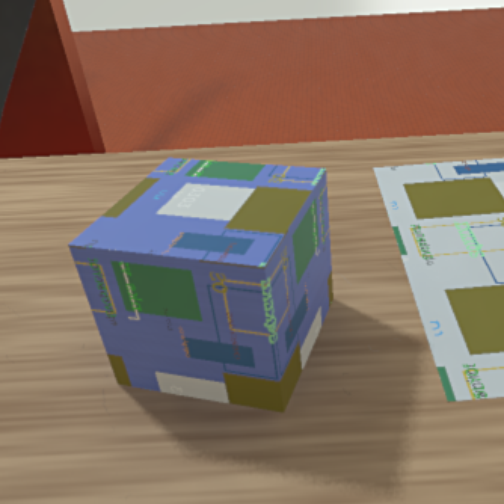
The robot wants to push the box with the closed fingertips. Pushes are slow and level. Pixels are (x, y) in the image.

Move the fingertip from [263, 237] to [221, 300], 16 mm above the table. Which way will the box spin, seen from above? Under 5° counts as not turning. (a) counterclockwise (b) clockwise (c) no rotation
a
